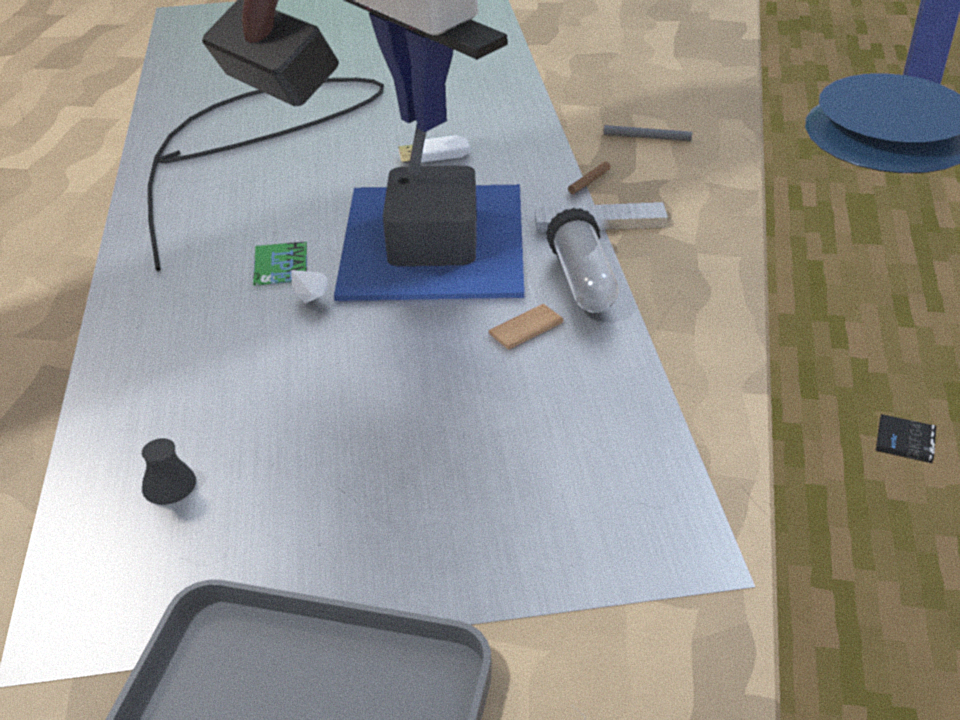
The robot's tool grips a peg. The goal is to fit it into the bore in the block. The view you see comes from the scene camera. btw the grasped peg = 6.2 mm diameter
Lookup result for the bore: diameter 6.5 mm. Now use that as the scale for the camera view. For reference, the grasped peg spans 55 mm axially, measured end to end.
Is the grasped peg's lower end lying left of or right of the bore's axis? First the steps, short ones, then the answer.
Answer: Bottom at (413, 172), bore at (403, 180)
Gap along the axis ≈ 4.8 mm
Pushed straight in, it lands at (413, 180)
Its miss has a component of 10.4 px right
Scale that way ≈ 1.83 px/mm
Offset = 10.4 / 1.83 = 5.7 mm
So: Right
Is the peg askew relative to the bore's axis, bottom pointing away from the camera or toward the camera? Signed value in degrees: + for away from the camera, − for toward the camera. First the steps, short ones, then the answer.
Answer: Bottom at (413, 172)
20 mm back along its center line: (419, 137)
If it were straight, that would be at (410, 139)
The difference has a component of 3.2 px away from the camera
At about 0.9 px/mm, that's 3.2 / 0.9 = 3.6 mm
Its upper end leans asin(3.6 / 20) = 10° that way, so its bottom points toward the camera
So: -10
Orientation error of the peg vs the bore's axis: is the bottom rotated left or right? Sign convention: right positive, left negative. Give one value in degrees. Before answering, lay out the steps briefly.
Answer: Bottom at (413, 172)
20 mm back along its center line: (419, 137)
If it were straight, that would be at (410, 139)
The difference has a component of 9.3 px right
At about 1.87 px/mm, that's 9.3 / 1.87 = 5.0 mm
Its upper end leans asin(5.0 / 20) = 14° that way, so its bottom points left
So: -14
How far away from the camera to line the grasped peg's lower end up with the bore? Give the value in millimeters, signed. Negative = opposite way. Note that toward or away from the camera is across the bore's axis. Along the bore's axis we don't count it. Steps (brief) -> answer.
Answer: Bottom at (413, 172), bore at (403, 180)
Gap along the axis ≈ 4.8 mm
Pushed straight in, it lands at (413, 180)
Its miss has a component of 0.1 px away from the camera
Scale that way ≈ 0.93 px/mm
Offset = 0.1 / 0.93 = 0.1 mm
So: -0.1
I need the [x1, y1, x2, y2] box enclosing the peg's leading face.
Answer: [407, 170, 418, 174]
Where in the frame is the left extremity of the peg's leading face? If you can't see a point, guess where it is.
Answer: (407, 171)
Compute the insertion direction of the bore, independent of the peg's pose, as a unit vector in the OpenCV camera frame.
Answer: [0.03, 0.77, 0.64]
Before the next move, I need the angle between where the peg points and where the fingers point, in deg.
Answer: 21°
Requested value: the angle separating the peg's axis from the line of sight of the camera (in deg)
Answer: 72°
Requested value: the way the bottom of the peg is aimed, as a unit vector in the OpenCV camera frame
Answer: [-0.21, 0.86, 0.46]
